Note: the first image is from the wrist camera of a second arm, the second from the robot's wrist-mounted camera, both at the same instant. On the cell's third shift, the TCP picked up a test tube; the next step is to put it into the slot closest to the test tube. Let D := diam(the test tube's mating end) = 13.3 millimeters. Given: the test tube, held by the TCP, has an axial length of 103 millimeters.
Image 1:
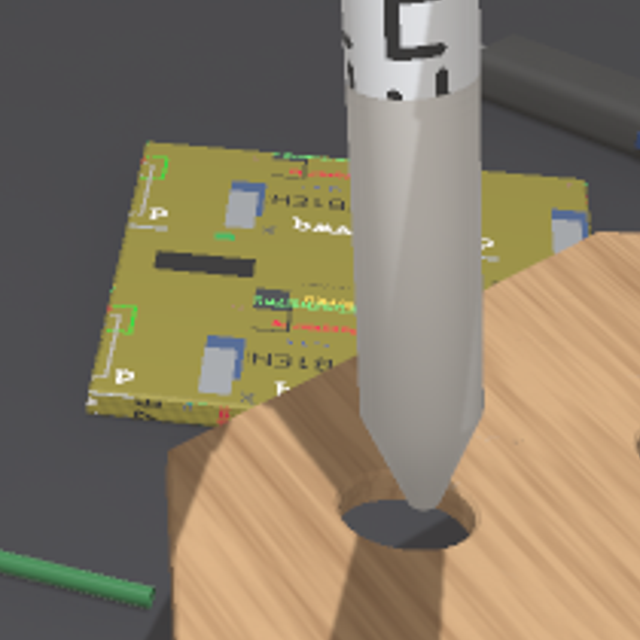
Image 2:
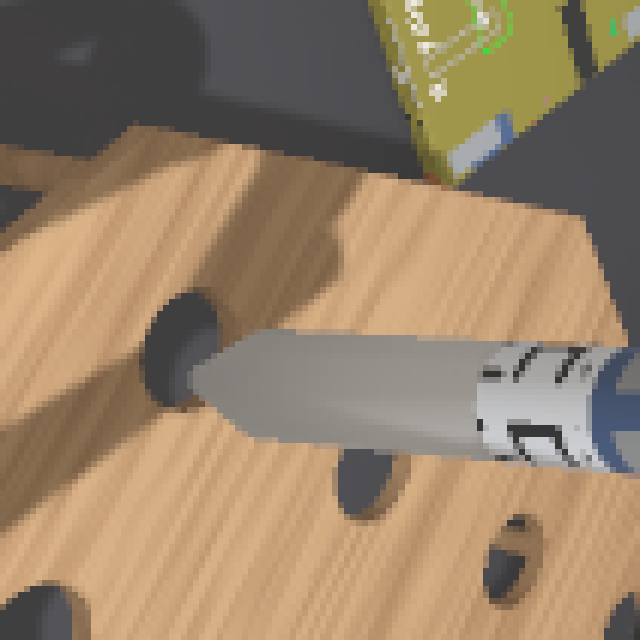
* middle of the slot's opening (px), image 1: [407, 508]
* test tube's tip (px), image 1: [424, 502]
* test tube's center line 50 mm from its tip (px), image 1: [412, 84]
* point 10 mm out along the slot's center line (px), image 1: [418, 434]
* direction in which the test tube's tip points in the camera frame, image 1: [0.13, 0.85, 0.51]
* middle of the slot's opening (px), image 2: [195, 352]
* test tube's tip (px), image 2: [200, 379]
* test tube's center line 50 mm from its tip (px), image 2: [510, 401]
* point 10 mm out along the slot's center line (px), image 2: [254, 366]
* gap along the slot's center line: 3 mm
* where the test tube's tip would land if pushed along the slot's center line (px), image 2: [182, 375]
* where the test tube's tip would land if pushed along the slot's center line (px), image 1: [420, 524]
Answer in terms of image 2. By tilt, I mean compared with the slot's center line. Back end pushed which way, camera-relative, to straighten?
Away from the camera.
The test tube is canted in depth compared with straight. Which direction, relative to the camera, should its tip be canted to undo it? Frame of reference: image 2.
Toward the camera
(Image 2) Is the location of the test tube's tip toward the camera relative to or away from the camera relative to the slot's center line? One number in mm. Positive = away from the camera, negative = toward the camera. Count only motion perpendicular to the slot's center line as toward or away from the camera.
-1
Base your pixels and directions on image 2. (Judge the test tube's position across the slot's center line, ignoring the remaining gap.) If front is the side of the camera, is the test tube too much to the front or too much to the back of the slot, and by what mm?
Too much to the front, 1 mm.
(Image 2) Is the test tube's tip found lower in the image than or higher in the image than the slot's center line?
lower
